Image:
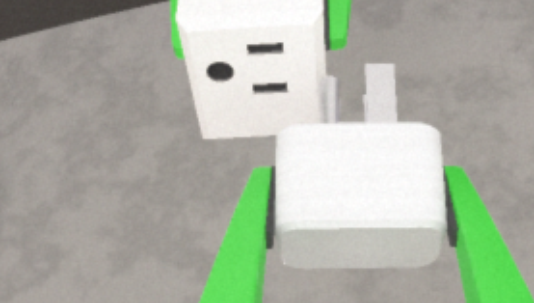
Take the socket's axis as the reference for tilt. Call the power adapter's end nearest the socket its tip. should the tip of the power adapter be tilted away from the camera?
yes
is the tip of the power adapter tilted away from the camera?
no
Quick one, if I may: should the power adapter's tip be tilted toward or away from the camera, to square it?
Away
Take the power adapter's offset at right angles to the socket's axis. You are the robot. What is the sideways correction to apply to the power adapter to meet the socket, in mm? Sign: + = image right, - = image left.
-25.1 mm
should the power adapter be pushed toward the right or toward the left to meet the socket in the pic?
toward the left
